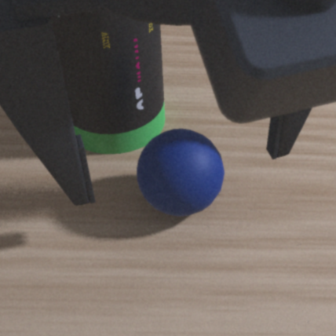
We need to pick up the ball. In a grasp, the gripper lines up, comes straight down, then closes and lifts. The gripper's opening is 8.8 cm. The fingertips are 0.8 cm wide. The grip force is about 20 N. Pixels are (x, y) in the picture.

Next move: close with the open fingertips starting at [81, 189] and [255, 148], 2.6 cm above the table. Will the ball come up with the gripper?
Yes.
